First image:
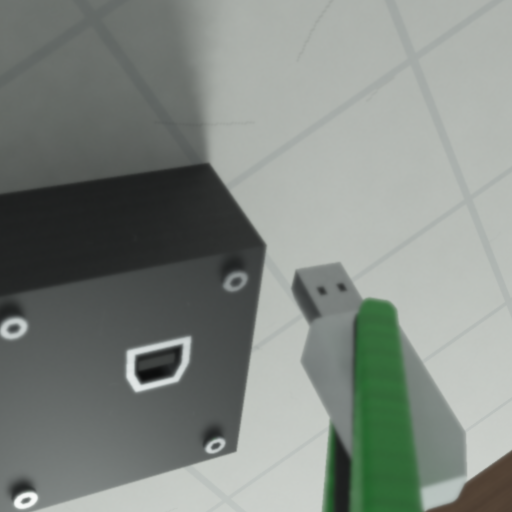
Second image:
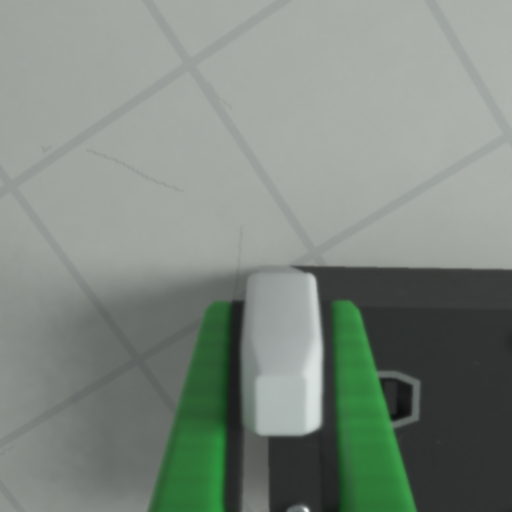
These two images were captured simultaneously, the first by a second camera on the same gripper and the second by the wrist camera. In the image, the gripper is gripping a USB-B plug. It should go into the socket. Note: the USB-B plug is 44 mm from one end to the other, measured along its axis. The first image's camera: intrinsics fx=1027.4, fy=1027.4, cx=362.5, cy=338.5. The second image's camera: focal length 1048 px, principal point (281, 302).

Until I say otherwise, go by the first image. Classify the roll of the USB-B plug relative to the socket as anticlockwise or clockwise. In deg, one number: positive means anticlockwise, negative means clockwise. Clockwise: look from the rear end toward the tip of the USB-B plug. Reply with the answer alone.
-1

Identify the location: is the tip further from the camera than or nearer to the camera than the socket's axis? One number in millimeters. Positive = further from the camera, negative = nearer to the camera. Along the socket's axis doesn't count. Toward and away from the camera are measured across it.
-6.1

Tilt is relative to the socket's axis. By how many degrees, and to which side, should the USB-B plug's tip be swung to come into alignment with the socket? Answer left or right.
4 degrees, left

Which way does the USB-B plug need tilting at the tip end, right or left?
Left

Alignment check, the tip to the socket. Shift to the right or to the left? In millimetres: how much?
Left, 29.3 mm

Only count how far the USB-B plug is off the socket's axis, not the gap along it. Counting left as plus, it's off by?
-29.3 mm
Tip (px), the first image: (313, 280)
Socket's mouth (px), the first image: (158, 365)
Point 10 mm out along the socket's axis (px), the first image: (180, 406)
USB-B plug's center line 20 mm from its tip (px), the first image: (365, 370)
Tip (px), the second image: (281, 287)
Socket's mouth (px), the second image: (390, 399)
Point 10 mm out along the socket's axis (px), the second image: (391, 423)
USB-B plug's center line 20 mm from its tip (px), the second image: (281, 333)
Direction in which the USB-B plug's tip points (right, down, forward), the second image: [0.00, -0.36, 0.93]
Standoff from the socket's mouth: 7.0 mm
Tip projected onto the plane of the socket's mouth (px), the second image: (284, 274)
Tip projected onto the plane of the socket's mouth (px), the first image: (294, 254)

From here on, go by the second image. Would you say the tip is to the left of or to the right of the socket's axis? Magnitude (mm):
Left, 20.4 mm

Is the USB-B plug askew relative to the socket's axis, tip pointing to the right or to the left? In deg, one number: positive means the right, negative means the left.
-5

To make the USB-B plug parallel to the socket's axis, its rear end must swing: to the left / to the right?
Left

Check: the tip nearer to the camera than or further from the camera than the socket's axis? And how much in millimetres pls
Nearer, 22.0 mm
